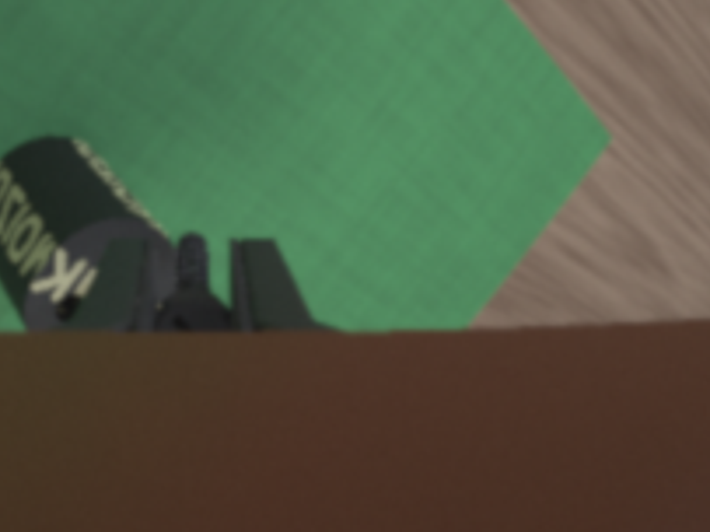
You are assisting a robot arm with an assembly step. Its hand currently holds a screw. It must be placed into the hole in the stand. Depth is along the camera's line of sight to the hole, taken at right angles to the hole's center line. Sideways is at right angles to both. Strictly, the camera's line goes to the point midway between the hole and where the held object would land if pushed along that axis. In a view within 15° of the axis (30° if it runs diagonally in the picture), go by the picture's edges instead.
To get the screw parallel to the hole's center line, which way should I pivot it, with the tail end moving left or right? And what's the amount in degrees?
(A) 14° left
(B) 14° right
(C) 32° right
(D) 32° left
B

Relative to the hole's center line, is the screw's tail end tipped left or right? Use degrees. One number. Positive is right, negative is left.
-14

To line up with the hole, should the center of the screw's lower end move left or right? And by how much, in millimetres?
19.9 mm left

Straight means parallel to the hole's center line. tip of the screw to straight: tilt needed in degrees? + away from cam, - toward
-26°
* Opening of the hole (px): [71, 308]
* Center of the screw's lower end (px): [192, 246]
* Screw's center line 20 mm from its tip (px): [192, 294]
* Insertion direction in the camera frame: [-0.43, -0.43, 0.79]
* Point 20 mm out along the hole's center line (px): [123, 386]
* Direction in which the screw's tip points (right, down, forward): [0.00, -0.24, 0.97]
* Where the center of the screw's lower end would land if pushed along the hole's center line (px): [184, 237]
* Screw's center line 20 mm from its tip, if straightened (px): [257, 318]
